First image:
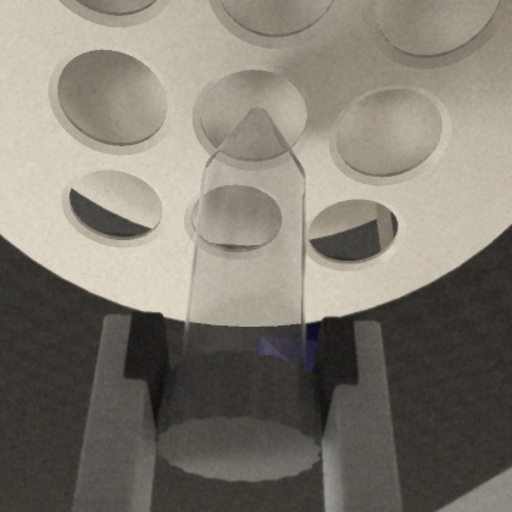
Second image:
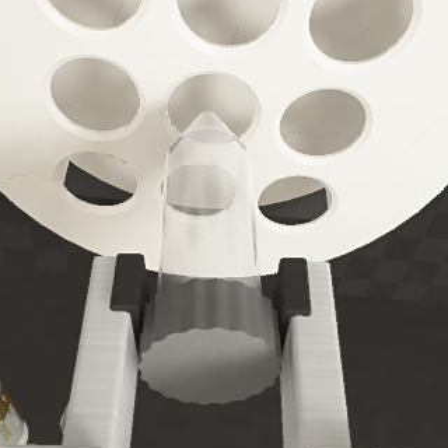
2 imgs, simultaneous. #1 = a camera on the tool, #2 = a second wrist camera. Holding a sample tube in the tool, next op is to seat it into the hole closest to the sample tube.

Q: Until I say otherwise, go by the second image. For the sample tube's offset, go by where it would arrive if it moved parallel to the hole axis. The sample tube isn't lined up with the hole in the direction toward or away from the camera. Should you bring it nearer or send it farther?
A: Nearer
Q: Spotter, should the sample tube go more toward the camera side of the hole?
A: Yes
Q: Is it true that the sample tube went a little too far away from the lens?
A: Yes
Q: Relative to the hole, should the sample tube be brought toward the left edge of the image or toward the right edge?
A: It should be brought toward the right edge.
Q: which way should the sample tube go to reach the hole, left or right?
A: right
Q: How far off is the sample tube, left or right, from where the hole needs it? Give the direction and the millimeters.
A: 1.0 mm left
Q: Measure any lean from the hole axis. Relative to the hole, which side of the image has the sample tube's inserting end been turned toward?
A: Left
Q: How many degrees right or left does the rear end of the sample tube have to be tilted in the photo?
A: 2° left.
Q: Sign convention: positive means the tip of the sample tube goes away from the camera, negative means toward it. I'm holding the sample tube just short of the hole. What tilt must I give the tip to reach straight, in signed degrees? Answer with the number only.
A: -4
